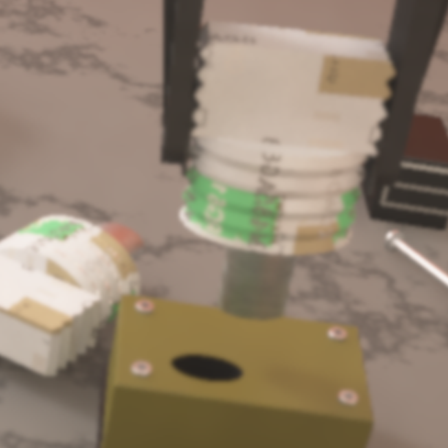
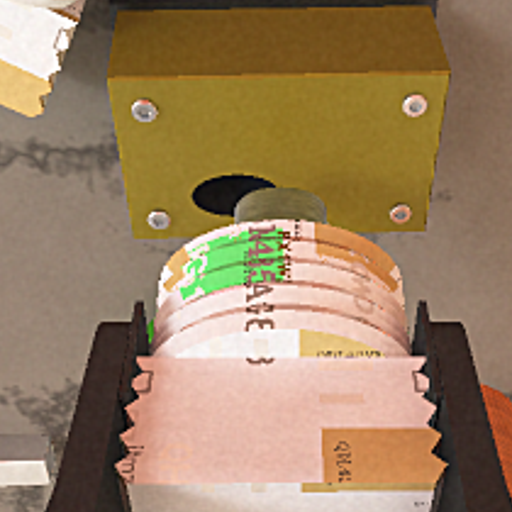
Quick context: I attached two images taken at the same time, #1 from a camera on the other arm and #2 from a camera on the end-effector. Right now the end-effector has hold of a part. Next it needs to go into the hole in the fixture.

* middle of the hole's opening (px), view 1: (207, 367)
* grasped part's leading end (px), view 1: (251, 309)
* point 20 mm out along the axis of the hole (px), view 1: (223, 294)
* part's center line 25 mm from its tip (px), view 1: (268, 208)
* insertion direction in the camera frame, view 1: [-0.13, 0.84, 0.53]
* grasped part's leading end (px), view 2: (281, 207)
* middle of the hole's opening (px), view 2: (236, 196)
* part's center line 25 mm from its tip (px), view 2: (281, 305)
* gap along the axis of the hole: 12 mm
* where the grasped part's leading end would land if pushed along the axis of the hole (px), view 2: (277, 163)
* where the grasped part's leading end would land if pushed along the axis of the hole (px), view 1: (240, 353)
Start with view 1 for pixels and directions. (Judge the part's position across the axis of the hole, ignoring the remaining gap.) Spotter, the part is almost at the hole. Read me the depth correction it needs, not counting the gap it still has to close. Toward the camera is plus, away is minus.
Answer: +8 mm
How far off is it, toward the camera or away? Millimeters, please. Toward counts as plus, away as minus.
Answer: -8 mm
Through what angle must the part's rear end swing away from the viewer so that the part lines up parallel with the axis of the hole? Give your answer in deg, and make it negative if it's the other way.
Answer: -4
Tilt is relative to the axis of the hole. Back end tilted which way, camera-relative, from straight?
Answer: Away from the camera.
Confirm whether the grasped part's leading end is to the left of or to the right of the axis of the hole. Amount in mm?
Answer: 6 mm right
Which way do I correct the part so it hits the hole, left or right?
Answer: left
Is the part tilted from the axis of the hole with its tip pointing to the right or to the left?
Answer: right
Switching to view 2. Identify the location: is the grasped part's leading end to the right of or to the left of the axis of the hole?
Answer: right
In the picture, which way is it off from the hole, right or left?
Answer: right
